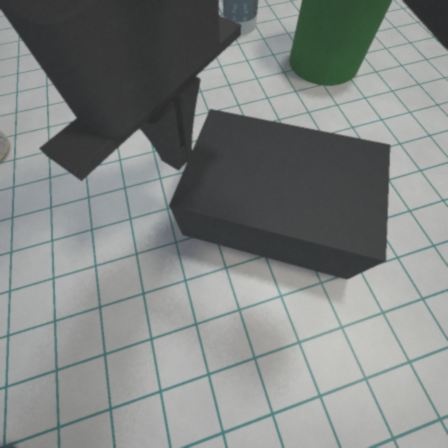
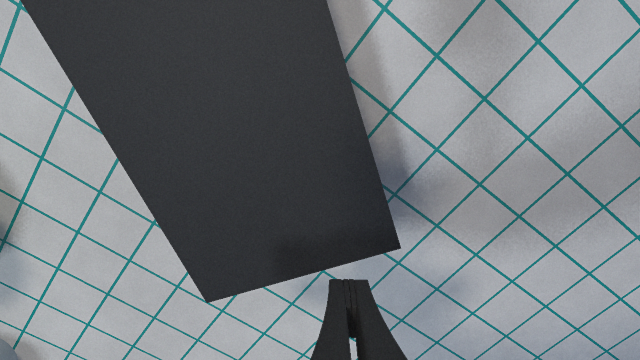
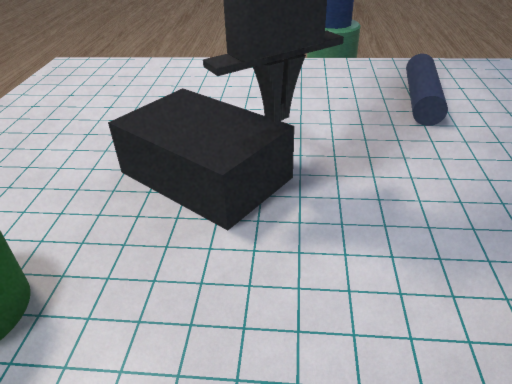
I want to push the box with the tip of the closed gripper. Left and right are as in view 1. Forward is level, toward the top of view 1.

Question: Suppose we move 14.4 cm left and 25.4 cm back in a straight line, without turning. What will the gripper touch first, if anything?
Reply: Nothing
